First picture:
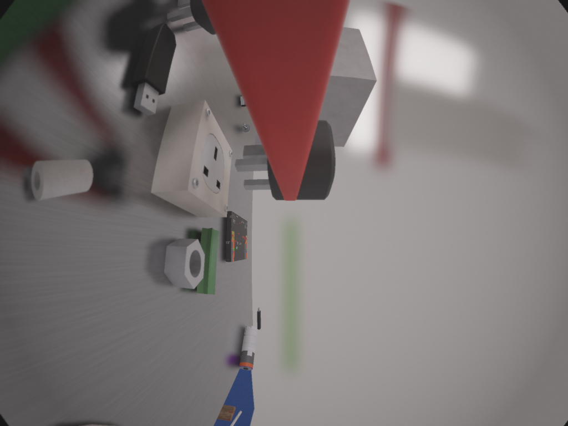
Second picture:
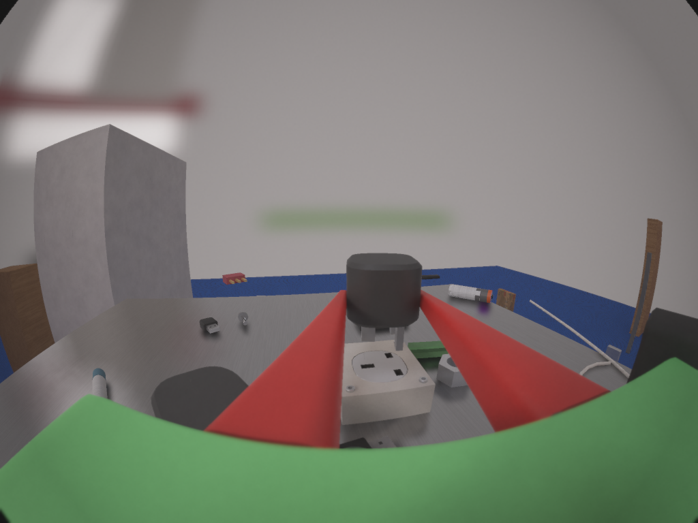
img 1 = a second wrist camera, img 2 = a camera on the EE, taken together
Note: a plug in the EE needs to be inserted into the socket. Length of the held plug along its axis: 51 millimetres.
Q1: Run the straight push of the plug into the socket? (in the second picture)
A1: No. Twist the plug 9° anticlockwise, as seen from its back end. Then guide it straight in.
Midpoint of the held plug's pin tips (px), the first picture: [242, 162]
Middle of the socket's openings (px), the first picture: [214, 164]
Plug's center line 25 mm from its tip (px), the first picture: [283, 161]
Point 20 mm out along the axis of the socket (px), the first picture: [245, 162]
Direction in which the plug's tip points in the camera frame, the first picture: [-1.00, 0.01, 0.03]
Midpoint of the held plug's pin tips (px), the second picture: [380, 340]
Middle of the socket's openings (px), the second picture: [379, 365]
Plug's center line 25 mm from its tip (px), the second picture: [381, 302]
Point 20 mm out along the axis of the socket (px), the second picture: [380, 337]
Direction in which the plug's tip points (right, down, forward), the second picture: [0.00, 0.98, 0.19]
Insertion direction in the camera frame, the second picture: [0.00, 0.98, 0.18]
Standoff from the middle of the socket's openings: 17.8 mm
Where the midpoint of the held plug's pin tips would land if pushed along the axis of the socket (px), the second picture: [379, 365]
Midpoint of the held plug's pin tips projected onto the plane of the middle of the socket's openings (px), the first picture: [214, 164]

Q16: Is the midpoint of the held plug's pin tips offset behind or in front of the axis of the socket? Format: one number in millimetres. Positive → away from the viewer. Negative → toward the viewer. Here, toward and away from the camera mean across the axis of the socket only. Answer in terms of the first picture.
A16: 0.0
